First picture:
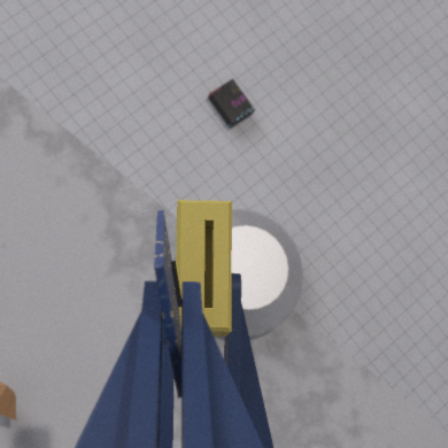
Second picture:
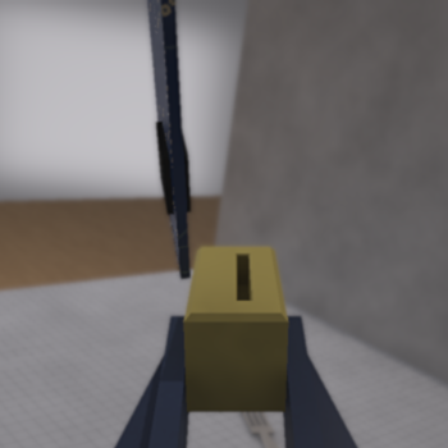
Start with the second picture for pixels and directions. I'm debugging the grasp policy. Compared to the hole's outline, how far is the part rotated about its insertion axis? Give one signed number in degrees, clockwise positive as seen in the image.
-11°
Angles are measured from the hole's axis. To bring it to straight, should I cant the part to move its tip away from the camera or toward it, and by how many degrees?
Tip toward the camera, 26°
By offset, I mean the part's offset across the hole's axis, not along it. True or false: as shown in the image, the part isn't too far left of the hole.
False
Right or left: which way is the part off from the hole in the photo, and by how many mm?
Left, 11 mm
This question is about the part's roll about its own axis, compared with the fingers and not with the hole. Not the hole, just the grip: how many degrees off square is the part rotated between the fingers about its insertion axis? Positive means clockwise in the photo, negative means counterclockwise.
-10°
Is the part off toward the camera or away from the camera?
away from the camera
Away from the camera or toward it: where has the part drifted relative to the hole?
Away from it
